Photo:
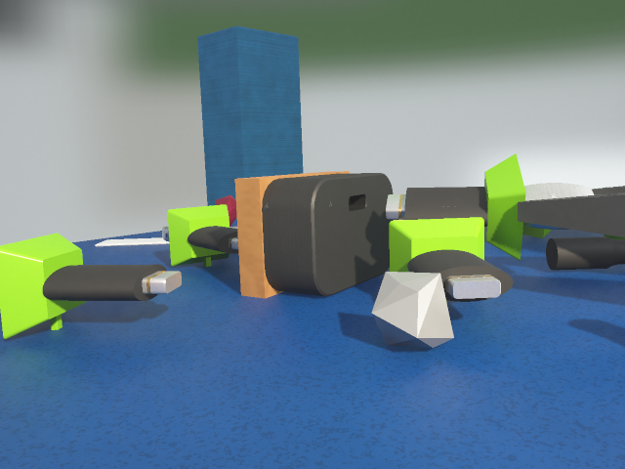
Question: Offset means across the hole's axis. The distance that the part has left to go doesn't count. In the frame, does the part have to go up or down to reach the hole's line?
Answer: It has to go up in the frame.
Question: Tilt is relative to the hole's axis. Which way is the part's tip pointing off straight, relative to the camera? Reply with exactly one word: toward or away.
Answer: toward
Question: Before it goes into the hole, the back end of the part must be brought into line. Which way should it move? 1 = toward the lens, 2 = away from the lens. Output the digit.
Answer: 1
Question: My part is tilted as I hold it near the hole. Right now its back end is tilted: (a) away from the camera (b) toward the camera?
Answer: a
